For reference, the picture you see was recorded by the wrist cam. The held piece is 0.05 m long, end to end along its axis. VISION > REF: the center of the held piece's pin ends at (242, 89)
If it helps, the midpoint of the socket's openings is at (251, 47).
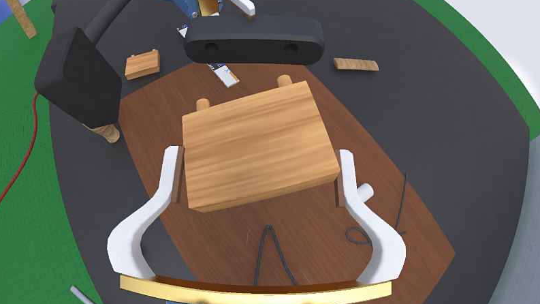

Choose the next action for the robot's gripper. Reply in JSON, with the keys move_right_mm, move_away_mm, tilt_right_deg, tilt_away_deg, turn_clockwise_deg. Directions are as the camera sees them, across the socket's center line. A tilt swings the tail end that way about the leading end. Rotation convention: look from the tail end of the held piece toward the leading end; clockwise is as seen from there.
{"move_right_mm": 3.0, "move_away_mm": -5.8, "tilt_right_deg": -12, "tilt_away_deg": 9, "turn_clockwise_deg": 10}
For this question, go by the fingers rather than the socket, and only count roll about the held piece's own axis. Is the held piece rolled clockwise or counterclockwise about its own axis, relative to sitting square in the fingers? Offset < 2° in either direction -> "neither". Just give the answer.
counterclockwise
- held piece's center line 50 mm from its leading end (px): (265, 195)
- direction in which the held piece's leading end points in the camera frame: [-0.20, -0.87, 0.45]
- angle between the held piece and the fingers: 13°
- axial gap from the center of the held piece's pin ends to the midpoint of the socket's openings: 22 mm
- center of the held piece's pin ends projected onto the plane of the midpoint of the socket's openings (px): (244, 54)
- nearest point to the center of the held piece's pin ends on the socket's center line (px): (249, 83)
